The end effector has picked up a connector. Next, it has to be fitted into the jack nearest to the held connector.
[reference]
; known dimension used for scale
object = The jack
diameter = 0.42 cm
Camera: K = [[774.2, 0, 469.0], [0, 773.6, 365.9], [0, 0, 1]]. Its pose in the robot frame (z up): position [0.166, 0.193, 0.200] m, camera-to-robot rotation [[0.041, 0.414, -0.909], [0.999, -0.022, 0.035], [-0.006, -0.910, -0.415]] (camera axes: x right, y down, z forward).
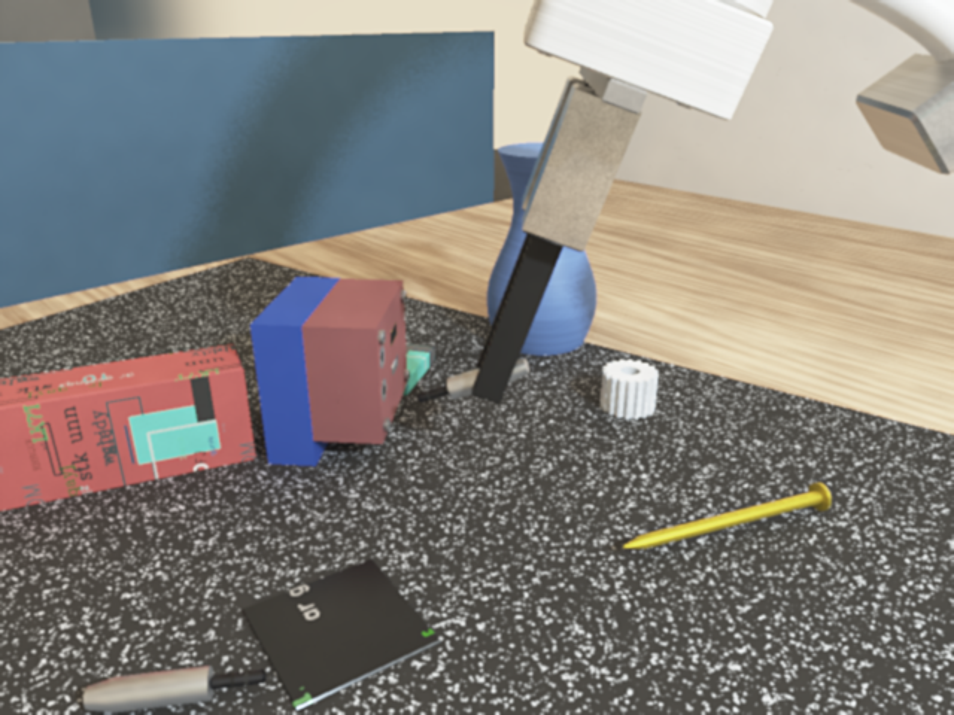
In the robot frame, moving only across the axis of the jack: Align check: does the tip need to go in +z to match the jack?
Yes

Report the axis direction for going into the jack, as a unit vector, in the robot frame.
[-0.14, -0.99, 0.00]

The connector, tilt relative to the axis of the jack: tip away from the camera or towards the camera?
Away

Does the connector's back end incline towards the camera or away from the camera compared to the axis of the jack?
Towards

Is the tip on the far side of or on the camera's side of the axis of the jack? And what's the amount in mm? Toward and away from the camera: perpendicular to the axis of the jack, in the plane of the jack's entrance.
Can't tell exactly from this view: probably between 6 mm to the camera's side and 7 mm to the far side. I'd look again from closer, or from another side.

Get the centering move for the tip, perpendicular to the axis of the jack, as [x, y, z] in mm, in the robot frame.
[-1.5, 0.2, 2.4]

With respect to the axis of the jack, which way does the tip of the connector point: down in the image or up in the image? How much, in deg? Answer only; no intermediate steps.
18 deg down

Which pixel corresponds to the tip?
[418, 398]

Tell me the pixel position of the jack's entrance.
[384, 389]

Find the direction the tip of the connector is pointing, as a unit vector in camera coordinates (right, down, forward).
[-0.92, 0.29, 0.28]

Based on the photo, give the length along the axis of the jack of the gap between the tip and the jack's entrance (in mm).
14

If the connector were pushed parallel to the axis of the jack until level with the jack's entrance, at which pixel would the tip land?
[383, 397]
